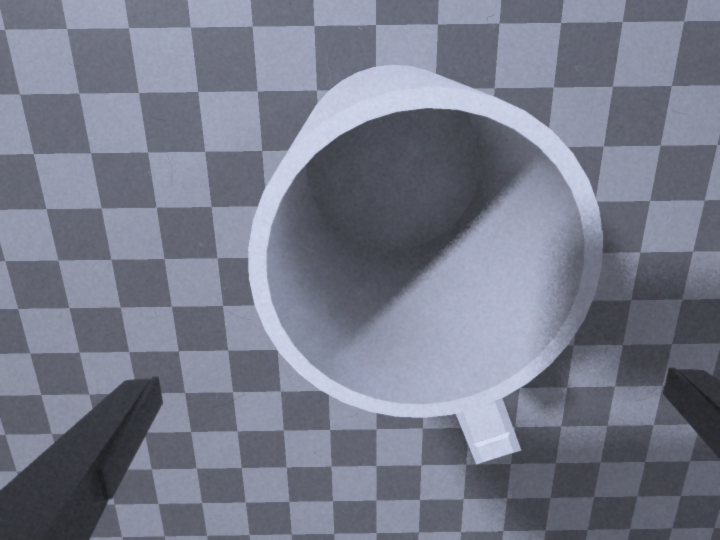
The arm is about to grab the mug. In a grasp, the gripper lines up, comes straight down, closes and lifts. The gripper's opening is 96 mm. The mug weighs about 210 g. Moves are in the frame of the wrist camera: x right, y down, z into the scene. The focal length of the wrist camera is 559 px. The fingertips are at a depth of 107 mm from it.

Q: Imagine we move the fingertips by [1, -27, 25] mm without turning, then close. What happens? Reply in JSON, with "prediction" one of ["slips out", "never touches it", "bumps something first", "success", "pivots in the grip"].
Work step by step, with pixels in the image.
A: Open fingertips: [202, 251] and [608, 244]
Their height above the table: 77 mm
Way in: clear.
The fingers overlap it by 24 mm from their tips.
Width at the pads: 67 mm
Once gripped, the pads press on it head-on.
Weight: about 210 g
Center of mass: [410, 218], 5 mm horizontally from the middle of where it's gripped
The pads can hold that.
Answer: {"prediction": "success"}
